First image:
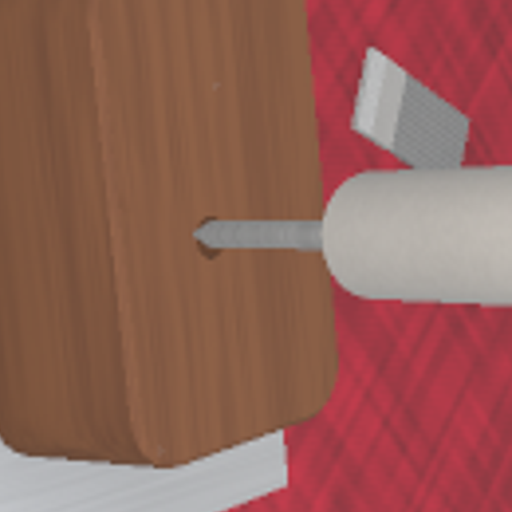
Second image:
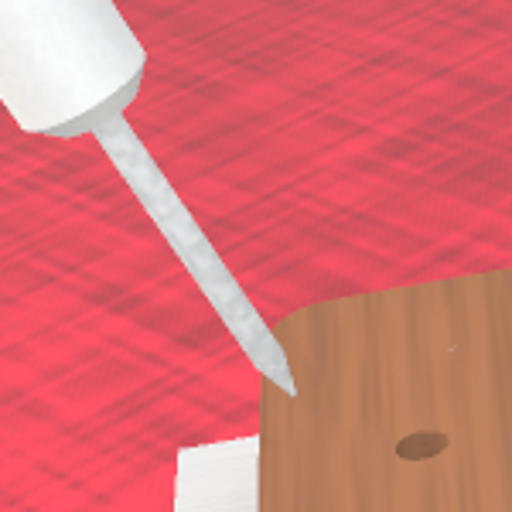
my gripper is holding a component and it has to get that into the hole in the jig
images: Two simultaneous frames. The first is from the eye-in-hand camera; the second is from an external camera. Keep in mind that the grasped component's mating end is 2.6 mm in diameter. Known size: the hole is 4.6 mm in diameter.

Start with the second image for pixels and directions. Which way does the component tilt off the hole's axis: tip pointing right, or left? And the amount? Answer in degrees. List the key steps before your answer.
Tip at [295, 396]
30 mm back along its center line: [83, 89]
If it were straight, that would be at [197, 56]
The difference has a component of 120.6 px left
At about 13.46 px/mm, that's 120.6 / 13.46 = 9.0 mm
Its rear end leans asin(9.0 / 30) = 17° that way, so its tip points right
Final answer: 17° right
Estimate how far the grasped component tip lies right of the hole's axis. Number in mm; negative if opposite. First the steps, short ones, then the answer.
Tip at [295, 396], hole at [421, 445]
Gap along the axis ≈ 5.9 mm
Pushed straight in, it lands at [312, 455]
Its miss has a component of 108.7 px left
Scale that way ≈ 12.01 px/mm
Offset = 108.7 / 12.01 = 9.1 mm
Final answer: -9.1
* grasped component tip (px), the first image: [193, 234]
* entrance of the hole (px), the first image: [210, 237]
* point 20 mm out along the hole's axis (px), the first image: [365, 236]
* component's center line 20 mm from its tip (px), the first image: [308, 234]
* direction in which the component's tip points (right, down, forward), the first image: [-0.57, 0.00, 0.82]
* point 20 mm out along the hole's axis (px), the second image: [367, 232]
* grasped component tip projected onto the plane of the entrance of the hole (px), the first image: [149, 234]
